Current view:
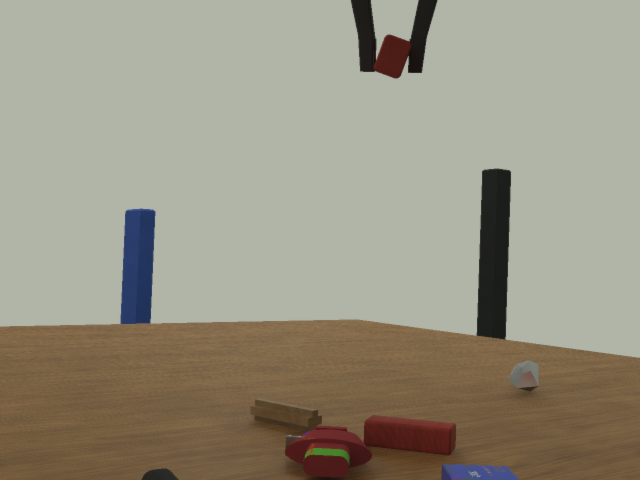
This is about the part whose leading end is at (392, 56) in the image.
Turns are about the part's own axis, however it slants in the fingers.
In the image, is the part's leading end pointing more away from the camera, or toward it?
Toward

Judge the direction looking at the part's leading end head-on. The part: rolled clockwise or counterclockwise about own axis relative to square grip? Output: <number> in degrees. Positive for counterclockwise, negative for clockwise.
-18
